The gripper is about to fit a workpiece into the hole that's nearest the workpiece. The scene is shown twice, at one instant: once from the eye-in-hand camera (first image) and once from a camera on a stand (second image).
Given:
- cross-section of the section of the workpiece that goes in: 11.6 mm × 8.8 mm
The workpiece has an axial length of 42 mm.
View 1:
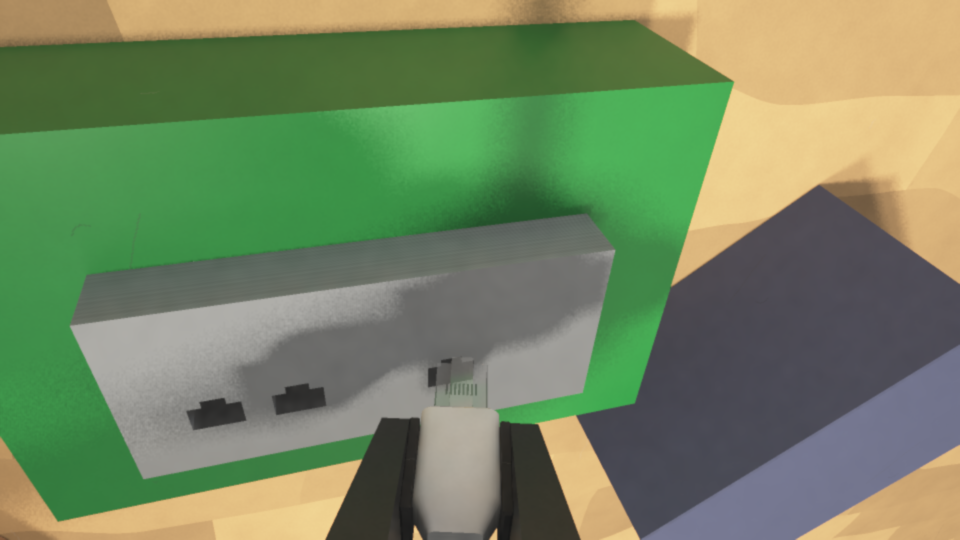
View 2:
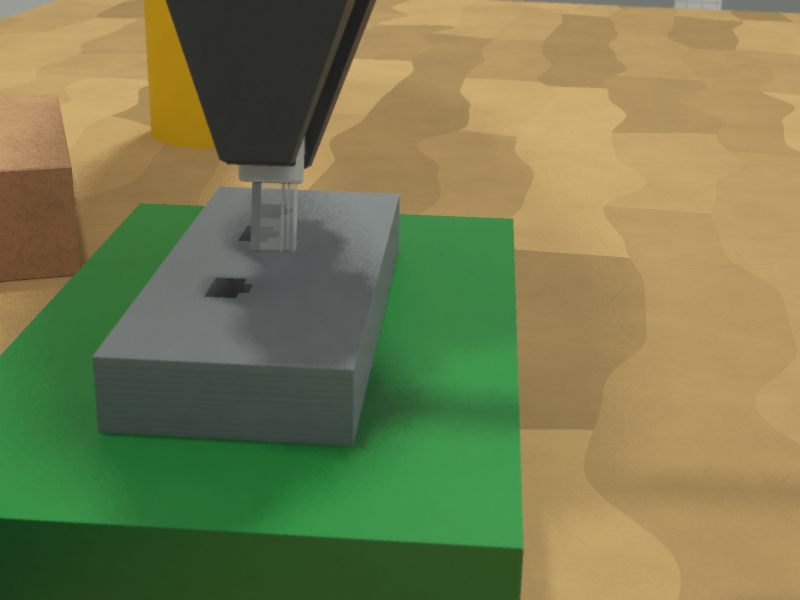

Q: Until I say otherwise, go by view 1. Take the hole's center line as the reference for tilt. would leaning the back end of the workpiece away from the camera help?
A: yes

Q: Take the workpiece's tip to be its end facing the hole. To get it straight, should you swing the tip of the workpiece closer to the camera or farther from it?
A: closer

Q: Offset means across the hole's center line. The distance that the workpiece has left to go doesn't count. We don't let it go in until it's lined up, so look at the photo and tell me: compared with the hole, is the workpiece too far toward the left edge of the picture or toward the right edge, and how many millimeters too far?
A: Toward the right edge, 2.7 mm

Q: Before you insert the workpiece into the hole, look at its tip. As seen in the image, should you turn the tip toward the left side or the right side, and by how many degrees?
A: The left side, 16 degrees

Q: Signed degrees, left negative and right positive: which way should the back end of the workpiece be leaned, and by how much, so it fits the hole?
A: +16°

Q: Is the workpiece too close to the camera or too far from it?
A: Too close
